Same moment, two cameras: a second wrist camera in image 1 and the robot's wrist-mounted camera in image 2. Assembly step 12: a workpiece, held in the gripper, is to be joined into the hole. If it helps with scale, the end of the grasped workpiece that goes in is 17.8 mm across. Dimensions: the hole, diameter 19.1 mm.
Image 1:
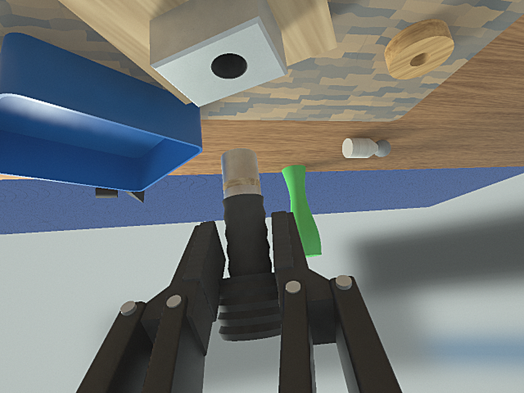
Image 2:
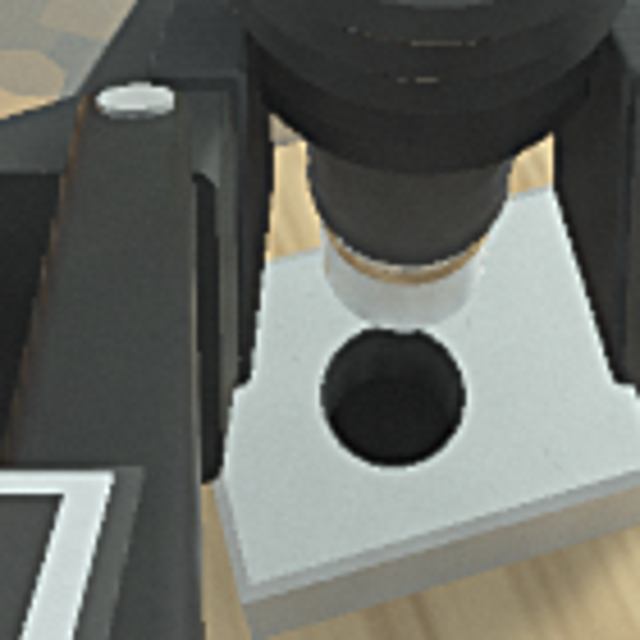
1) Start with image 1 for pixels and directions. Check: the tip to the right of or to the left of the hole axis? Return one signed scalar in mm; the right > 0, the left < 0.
0

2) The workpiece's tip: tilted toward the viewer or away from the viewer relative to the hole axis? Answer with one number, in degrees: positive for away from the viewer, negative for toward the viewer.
0.0

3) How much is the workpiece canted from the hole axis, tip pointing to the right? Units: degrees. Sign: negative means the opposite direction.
0.0

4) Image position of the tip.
[238, 155]

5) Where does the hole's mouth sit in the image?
[229, 66]

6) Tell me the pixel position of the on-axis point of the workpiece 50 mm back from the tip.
[249, 257]

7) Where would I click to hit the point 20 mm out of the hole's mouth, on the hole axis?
[232, 98]

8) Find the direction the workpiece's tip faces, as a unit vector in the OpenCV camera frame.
[-0.12, -0.95, 0.28]

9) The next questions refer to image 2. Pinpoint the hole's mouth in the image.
[392, 394]

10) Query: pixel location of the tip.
[402, 254]

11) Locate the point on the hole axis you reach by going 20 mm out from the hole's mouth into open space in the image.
[396, 349]

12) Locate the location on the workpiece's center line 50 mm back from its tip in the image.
[417, 39]

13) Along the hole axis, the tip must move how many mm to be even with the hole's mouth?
53 mm

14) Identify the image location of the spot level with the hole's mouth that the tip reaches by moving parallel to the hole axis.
[392, 394]

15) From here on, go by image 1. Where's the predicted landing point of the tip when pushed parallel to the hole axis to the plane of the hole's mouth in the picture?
[229, 66]
